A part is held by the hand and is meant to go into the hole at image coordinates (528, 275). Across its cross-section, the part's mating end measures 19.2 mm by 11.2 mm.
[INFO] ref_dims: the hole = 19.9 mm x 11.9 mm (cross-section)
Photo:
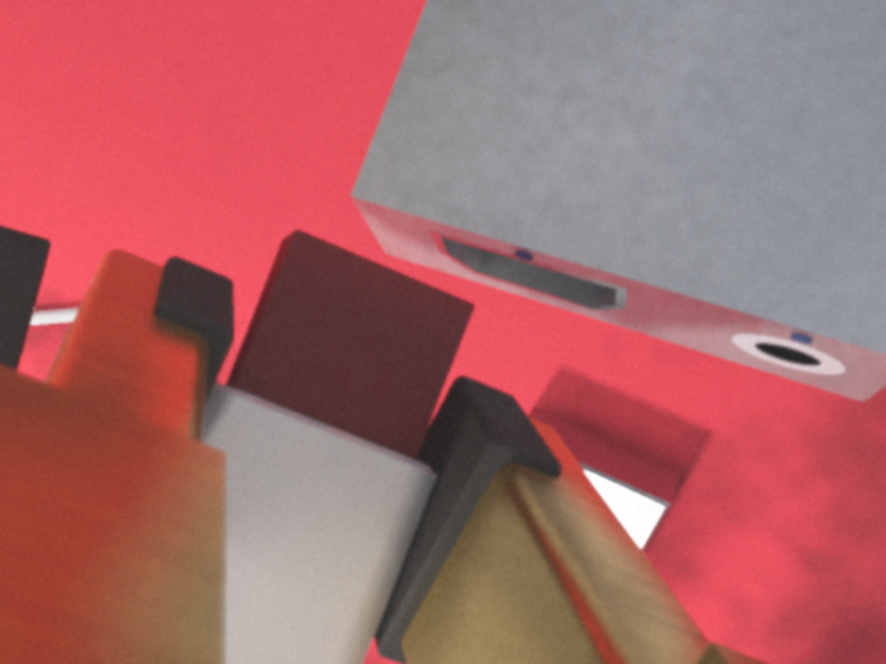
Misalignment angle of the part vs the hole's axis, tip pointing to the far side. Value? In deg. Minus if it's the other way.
0.0
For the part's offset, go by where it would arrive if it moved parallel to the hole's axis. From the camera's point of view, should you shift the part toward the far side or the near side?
The far side
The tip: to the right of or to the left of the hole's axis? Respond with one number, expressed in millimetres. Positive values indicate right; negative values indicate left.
-15.6
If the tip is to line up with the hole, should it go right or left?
Right
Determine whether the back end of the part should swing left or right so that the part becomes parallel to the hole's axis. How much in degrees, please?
0.0°
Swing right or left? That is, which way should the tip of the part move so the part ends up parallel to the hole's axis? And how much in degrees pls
0.0°
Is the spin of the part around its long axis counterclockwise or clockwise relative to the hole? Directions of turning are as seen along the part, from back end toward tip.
Clockwise
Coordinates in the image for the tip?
[372, 272]
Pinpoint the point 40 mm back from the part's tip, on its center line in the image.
[227, 641]
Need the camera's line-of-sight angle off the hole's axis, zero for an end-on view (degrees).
76.8°
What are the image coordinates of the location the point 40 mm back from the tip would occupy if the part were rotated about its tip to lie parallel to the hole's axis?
[227, 641]
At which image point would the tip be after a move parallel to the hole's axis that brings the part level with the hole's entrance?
[404, 190]
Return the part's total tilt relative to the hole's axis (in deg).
0.0°
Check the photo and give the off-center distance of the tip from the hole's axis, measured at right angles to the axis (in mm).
22.9 mm
